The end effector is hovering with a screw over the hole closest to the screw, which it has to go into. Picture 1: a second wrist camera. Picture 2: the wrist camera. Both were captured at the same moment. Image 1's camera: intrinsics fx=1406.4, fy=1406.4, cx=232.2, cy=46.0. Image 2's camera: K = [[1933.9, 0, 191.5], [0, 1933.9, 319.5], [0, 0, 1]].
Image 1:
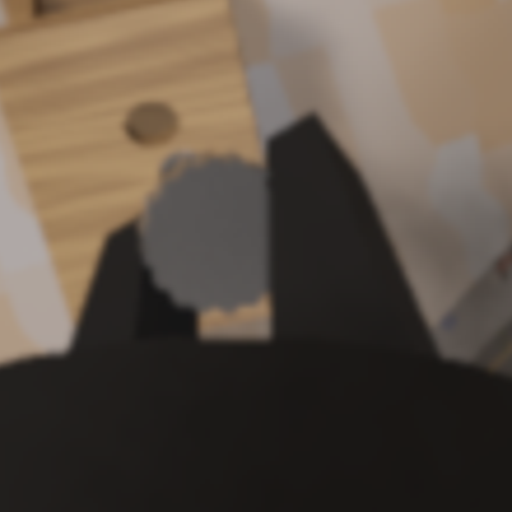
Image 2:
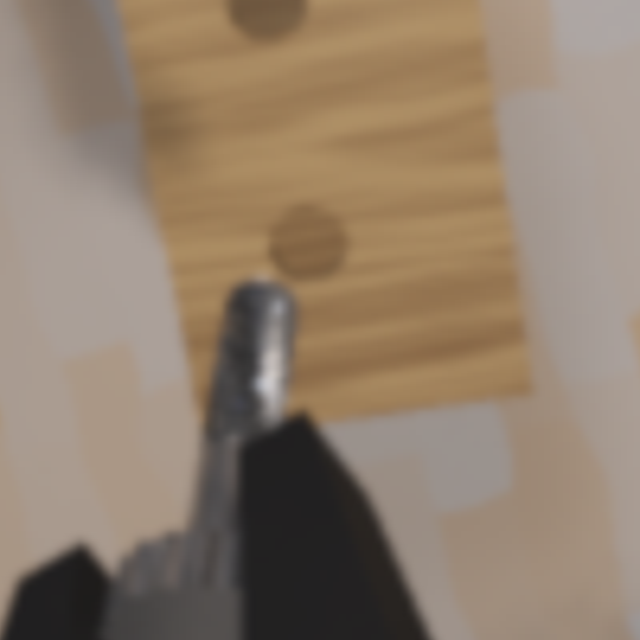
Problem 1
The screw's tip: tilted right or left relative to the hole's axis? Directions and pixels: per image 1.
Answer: Left
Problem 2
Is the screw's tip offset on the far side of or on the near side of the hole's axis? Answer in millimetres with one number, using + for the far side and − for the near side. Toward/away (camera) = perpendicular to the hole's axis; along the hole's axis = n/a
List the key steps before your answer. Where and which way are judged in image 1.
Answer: Image 1: tip at (183,176), hole at (151,124)
Image 2: tip at (262,303), hole at (308,243)
Let g be the gap along the axis, d the offset away from image 1's camera, and s the offset to the right in image 1
s ≈ 3.2 mm
In image 1 it looks 6.1 mm out along the axis: 0.57 g + 0.82 d - 0.01 s = 6.1
In image 2 it looks 5.0 mm out along the axis: 0.27 g - 0.95 d + 0.14 s = 5.0
Solving: g = 12.5 mm, d = -1.2 mm
Final answer: -1.2
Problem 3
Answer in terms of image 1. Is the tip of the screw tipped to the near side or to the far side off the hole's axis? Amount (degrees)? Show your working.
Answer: If it were straight, the screw would be seen about 37° from end-on
It's seen about 11° from end-on
Its rear end leans 37 - 11 = 26° to the near side, so its tip points to the far side
Final answer: 26° to the far side
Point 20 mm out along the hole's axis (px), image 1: (159,228)
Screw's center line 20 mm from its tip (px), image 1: (204,209)
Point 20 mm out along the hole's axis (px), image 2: (299,314)
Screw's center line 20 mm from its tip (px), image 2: (231,497)
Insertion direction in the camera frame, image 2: [0.09, -0.30, 0.95]
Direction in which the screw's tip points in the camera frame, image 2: [0.14, -0.70, 0.70]
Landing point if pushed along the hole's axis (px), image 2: (270,259)
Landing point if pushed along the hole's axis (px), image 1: (177,113)
